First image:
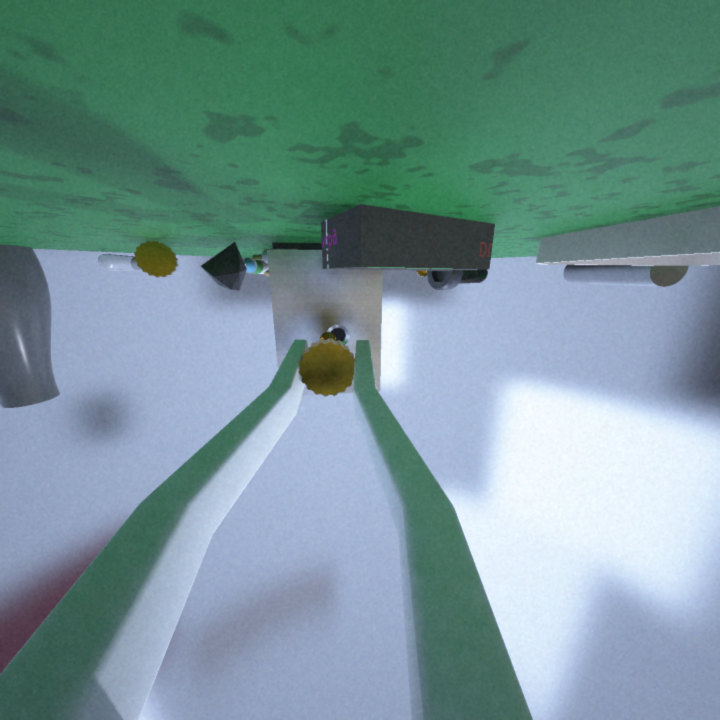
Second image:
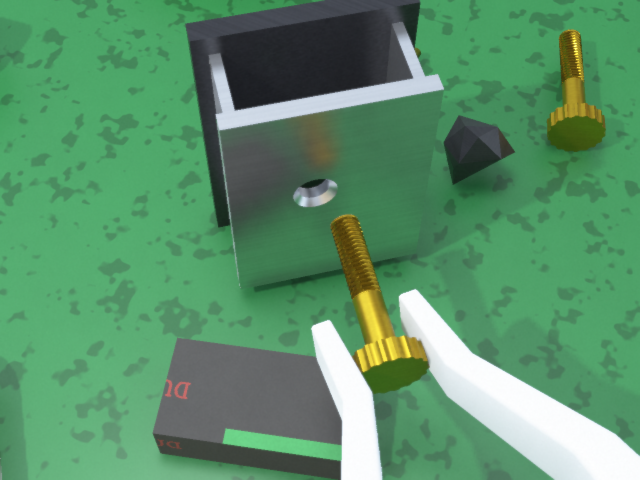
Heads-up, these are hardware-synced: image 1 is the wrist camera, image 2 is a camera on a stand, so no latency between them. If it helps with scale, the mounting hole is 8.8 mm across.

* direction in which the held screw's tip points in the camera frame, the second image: [-0.23, -0.82, 0.53]
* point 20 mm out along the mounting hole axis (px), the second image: (333, 254)
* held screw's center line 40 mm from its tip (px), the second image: (384, 355)
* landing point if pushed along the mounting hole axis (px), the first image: (327, 334)
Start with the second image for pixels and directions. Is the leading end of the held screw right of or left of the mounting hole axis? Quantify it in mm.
right, 5.0 mm
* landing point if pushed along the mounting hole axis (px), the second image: (334, 191)
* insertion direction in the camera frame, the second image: [-0.24, -0.82, 0.53]
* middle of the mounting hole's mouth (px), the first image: (337, 336)
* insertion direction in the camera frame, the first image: [-0.13, -0.28, 0.95]
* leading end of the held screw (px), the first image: (327, 339)
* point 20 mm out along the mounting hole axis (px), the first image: (339, 345)
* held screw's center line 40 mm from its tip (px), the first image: (328, 364)
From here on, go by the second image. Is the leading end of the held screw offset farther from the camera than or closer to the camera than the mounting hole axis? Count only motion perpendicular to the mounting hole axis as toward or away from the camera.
farther
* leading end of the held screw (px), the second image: (344, 222)
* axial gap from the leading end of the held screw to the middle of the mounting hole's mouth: 10.5 mm
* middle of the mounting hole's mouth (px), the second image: (315, 193)
